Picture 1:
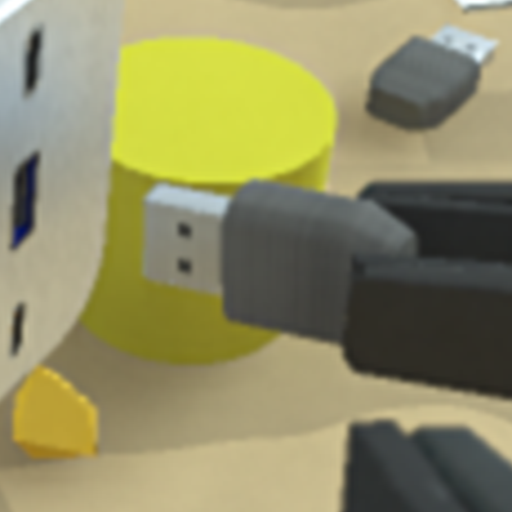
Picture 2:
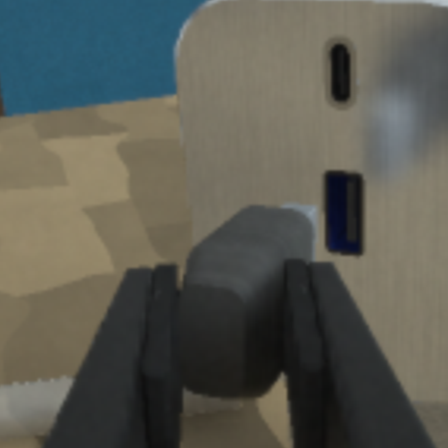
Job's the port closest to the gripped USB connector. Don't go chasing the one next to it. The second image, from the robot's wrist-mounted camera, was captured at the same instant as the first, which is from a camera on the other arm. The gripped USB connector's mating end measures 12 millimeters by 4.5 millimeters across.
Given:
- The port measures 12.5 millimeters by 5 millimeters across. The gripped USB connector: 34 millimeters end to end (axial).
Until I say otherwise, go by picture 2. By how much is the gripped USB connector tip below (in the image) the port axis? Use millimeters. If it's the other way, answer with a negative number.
-3.1

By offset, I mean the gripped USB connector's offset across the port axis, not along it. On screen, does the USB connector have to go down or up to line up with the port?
Down

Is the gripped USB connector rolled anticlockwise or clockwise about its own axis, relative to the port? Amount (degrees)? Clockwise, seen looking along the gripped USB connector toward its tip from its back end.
clockwise, 2°

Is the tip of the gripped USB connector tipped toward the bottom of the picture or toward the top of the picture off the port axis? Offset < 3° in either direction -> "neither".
down

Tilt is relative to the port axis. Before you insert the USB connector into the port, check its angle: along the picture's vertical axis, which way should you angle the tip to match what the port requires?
Up

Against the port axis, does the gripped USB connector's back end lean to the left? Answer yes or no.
no

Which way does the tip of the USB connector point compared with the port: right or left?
Left

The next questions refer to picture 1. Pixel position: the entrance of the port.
(24, 201)

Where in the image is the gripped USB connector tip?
(151, 231)

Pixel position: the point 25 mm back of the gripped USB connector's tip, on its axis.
(333, 269)

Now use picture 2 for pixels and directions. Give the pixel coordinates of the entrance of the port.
(344, 213)

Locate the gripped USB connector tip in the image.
(300, 247)

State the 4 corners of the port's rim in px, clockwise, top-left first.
(327, 173), (359, 176), (360, 252), (329, 249)

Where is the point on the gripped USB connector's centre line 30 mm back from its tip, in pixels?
(224, 328)

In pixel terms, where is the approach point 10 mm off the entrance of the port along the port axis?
(323, 240)

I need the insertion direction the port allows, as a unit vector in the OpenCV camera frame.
[0.32, -0.44, 0.84]

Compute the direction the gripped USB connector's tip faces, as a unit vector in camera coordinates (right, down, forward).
[0.26, -0.32, 0.91]

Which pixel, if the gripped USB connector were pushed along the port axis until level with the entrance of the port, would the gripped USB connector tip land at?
(342, 194)

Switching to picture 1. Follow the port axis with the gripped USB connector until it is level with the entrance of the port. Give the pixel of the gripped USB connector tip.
(25, 182)

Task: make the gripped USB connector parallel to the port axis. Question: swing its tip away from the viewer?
no

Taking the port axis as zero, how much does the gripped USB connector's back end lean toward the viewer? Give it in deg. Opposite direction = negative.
2
